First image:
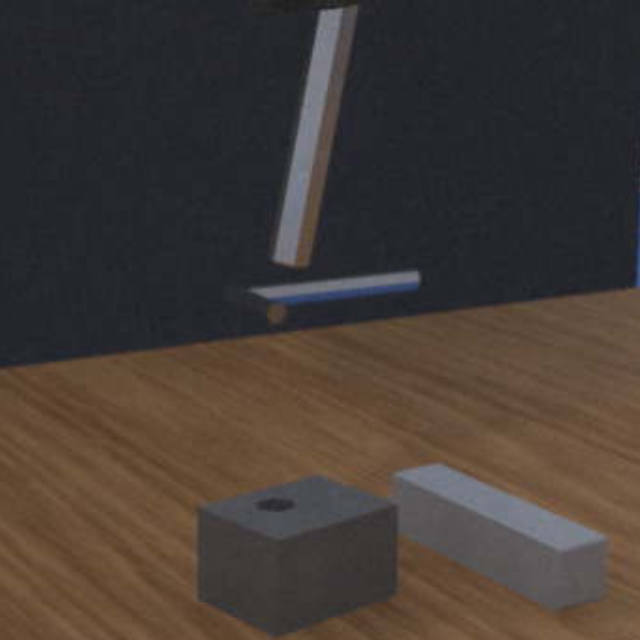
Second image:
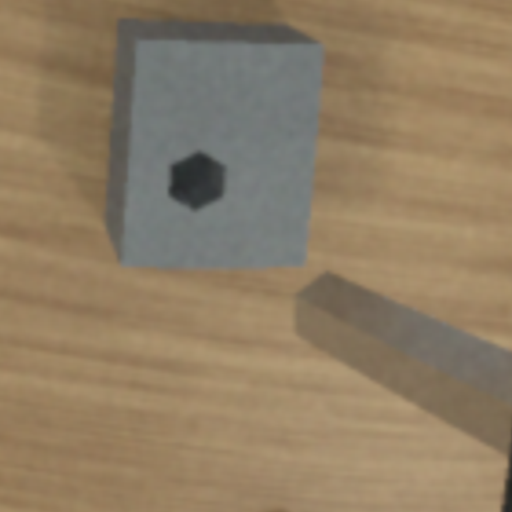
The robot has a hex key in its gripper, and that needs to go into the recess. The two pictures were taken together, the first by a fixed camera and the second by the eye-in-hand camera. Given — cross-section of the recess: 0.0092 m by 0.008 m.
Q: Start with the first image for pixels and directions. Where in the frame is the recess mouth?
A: (275, 504)
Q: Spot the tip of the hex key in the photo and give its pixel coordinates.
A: (288, 262)
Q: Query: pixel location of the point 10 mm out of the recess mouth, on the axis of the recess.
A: (276, 460)
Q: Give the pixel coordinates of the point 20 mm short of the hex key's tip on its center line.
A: (306, 169)
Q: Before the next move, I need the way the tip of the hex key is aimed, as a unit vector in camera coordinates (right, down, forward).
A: [-0.21, 0.96, 0.20]
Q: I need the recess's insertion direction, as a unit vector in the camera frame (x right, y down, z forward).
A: [-0.04, 0.98, 0.21]
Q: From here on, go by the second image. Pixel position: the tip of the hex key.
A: (326, 309)
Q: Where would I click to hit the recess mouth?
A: (197, 181)
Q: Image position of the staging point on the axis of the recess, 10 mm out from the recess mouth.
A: (210, 199)
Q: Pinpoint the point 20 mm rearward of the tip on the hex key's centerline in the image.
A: (414, 354)
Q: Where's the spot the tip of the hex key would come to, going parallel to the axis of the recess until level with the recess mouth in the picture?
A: (222, 181)
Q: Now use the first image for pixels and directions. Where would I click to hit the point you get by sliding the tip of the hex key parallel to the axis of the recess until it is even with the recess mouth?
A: (286, 509)
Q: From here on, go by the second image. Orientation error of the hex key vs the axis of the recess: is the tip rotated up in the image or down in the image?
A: down
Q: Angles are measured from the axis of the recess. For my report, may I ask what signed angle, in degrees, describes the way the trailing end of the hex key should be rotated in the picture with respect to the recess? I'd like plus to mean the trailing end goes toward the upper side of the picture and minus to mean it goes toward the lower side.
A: -7°
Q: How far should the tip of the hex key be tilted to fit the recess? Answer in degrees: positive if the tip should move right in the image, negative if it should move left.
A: +8°
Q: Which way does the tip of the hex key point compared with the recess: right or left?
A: Left
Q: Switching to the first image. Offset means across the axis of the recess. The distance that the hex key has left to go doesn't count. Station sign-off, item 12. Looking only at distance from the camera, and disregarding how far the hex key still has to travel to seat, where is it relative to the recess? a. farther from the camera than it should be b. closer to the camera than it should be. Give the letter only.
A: b
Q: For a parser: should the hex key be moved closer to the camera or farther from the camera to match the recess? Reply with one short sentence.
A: It should be moved farther from the camera.
